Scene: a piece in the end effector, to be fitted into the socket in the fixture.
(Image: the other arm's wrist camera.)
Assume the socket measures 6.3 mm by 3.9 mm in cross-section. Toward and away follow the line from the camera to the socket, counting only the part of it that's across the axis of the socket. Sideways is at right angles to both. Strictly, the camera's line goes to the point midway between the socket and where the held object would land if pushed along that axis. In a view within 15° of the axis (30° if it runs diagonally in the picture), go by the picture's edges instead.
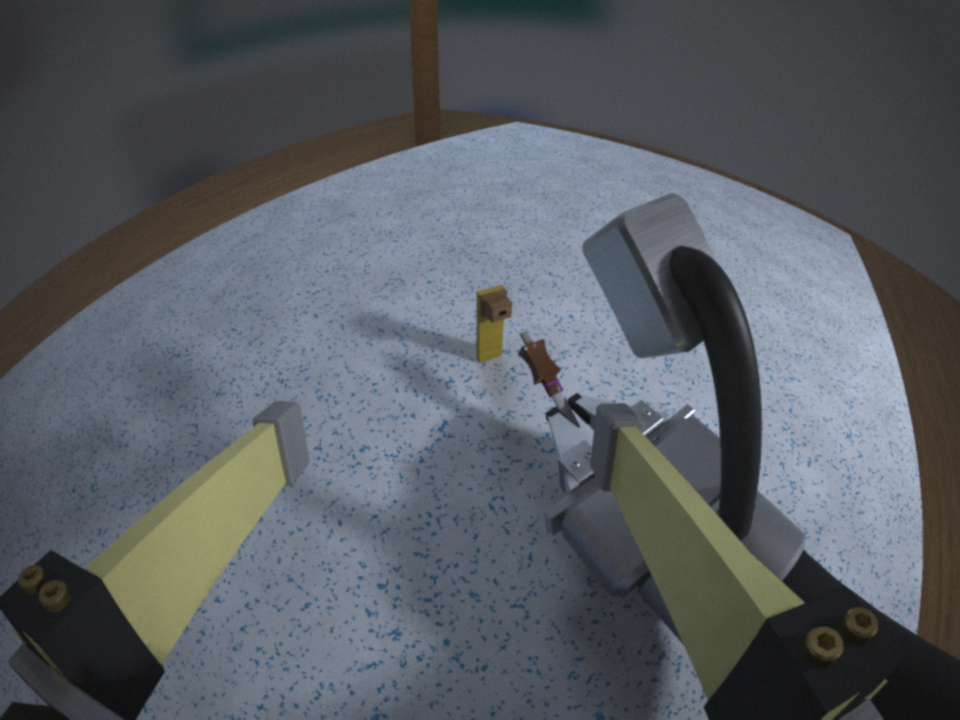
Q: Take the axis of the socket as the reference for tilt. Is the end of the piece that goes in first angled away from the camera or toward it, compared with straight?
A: toward
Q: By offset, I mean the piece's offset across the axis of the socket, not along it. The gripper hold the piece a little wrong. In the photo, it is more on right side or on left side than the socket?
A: Right side
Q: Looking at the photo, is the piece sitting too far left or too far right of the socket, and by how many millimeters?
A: Too far right, 1.8 mm
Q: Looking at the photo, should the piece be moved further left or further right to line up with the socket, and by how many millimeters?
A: Further left, 1.8 mm
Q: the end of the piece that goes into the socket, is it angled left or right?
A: right
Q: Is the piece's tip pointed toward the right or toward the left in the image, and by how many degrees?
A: Toward the right, 11°
